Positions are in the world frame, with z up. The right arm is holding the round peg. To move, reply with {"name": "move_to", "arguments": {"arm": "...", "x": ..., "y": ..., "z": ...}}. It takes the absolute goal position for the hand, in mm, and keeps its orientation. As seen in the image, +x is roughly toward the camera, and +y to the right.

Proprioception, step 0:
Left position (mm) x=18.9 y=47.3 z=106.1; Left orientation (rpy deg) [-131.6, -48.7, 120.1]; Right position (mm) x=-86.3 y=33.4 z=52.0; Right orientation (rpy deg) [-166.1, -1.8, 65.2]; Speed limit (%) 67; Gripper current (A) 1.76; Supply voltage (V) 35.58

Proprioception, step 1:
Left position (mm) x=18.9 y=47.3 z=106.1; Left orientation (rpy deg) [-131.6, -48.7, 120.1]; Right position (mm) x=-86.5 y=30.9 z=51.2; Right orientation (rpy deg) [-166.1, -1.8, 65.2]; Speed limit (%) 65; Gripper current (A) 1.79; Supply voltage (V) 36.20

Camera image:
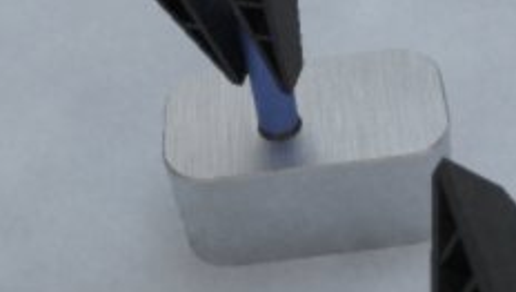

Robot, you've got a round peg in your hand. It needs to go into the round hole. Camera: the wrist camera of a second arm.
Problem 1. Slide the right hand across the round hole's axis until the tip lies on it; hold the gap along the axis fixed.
{"name": "move_to", "arguments": {"arm": "right", "x": -86.5, "y": 31.0, "z": 51.2}}
